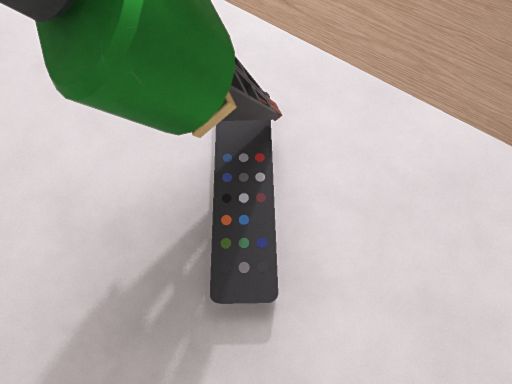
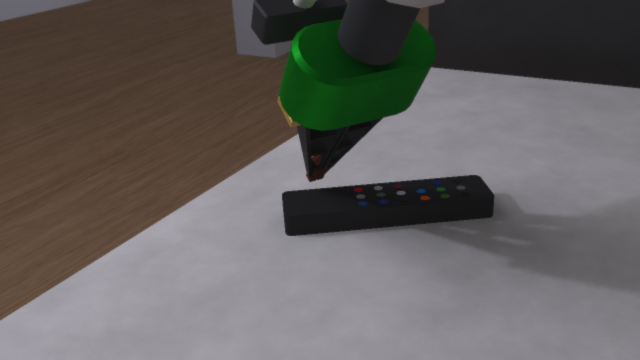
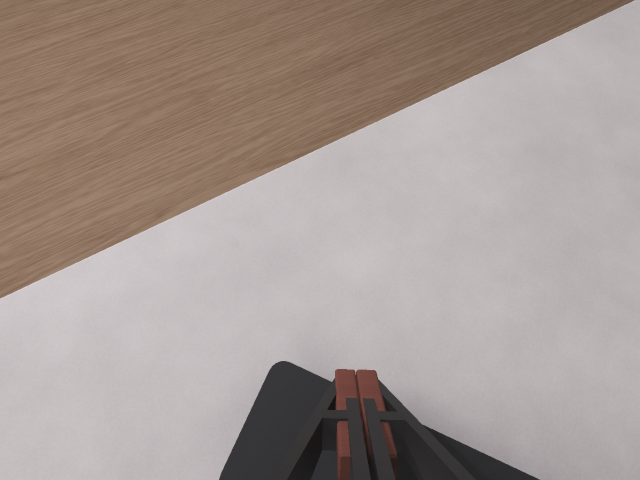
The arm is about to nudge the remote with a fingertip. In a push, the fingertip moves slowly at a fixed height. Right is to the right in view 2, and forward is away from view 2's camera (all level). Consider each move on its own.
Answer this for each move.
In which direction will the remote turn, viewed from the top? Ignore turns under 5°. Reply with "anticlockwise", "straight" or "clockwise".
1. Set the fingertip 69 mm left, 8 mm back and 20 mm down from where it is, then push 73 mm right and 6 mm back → straight
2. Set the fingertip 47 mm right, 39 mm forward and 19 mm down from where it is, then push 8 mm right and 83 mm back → anticlockwise
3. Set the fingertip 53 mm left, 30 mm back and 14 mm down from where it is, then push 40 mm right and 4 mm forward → straight
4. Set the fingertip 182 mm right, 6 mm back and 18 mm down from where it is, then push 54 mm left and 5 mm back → straight
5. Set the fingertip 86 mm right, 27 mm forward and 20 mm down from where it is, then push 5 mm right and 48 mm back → clockwise
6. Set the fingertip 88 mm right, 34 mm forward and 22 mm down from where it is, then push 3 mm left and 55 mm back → clockwise
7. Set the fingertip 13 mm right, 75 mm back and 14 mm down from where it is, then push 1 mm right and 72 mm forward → clockwise
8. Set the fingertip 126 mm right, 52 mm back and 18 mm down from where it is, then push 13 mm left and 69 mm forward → anticlockwise
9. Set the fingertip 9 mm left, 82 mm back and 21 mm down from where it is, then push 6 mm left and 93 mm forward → clockwise
